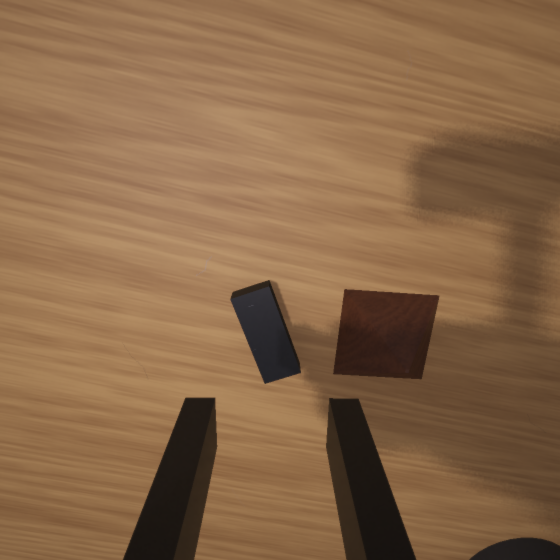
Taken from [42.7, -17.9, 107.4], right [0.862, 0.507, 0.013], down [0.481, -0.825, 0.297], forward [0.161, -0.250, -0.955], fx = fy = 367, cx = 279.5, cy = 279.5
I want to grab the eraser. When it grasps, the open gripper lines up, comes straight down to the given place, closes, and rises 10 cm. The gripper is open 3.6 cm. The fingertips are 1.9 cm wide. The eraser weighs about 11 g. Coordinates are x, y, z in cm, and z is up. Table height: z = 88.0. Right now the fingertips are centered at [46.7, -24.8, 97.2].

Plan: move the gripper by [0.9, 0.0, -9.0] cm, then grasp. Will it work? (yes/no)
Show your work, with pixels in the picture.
Open fingertips: [255, 320] and [318, 321]
Their height above the table: 0.2 cm
Way in: a finger hits the eraser at [247, 340].
Answer: no
